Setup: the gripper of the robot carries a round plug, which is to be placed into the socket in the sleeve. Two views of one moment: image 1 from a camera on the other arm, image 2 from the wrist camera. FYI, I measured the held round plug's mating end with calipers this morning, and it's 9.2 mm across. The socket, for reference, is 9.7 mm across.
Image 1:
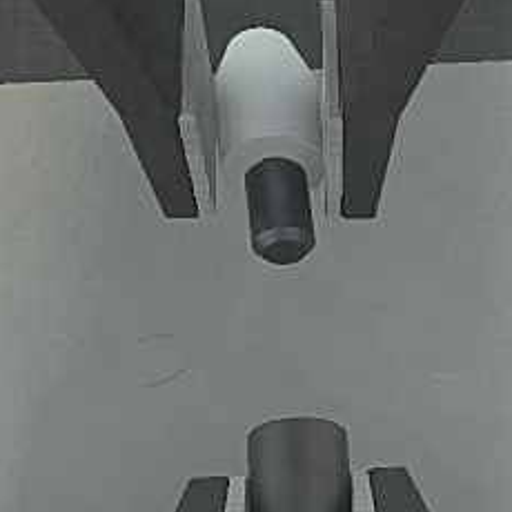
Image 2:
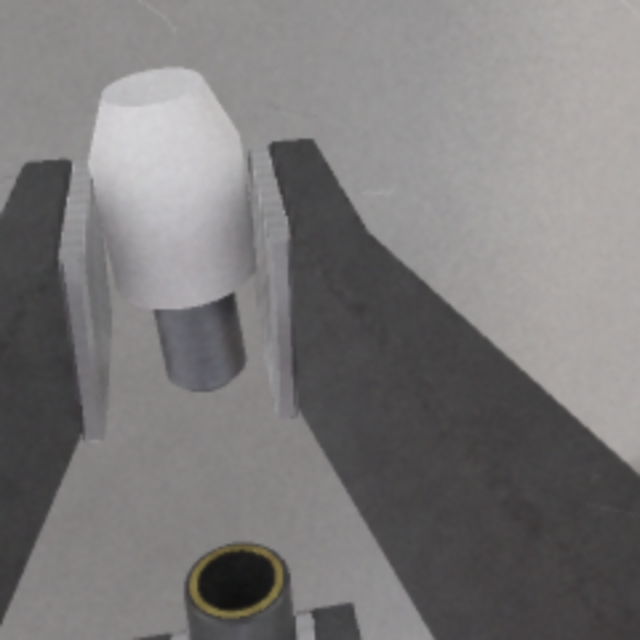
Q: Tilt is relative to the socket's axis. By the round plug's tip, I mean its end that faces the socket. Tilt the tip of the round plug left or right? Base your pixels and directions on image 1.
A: Left

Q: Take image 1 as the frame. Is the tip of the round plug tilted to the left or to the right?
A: The tip is tilted to the right.

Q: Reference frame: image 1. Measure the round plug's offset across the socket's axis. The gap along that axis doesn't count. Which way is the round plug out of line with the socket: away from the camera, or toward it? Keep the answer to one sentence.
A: It is out of line away from the camera.
